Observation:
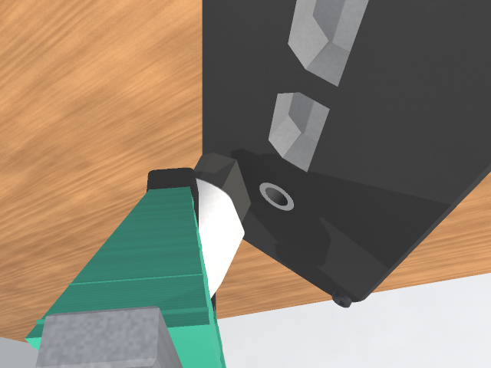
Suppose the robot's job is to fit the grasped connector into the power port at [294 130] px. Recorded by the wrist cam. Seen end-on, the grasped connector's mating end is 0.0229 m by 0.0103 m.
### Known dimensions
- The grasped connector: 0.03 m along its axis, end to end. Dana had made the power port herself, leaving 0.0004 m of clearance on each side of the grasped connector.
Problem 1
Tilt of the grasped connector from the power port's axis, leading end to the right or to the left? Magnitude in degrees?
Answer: Left, 11°
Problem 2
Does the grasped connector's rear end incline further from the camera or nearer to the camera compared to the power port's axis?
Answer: Further
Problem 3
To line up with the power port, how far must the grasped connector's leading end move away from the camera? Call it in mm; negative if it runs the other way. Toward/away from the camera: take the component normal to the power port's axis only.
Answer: -27.8
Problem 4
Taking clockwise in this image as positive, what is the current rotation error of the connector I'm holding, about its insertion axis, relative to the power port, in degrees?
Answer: -12°
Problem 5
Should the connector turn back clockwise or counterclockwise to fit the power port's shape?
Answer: clockwise
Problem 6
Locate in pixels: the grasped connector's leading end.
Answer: [226, 176]
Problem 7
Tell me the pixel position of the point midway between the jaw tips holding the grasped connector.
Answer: [186, 234]
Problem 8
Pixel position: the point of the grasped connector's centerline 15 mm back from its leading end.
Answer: [200, 226]
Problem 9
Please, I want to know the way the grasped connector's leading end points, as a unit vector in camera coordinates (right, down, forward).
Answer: [0.41, -0.83, 0.38]
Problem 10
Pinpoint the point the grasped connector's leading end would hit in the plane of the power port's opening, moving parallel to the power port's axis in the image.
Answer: [237, 163]
